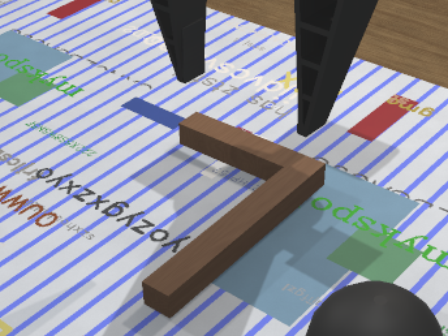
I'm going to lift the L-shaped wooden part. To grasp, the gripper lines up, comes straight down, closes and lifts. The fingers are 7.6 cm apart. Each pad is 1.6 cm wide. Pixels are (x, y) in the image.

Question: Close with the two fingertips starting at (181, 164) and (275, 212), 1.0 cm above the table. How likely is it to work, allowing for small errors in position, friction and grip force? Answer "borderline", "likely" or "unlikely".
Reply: borderline
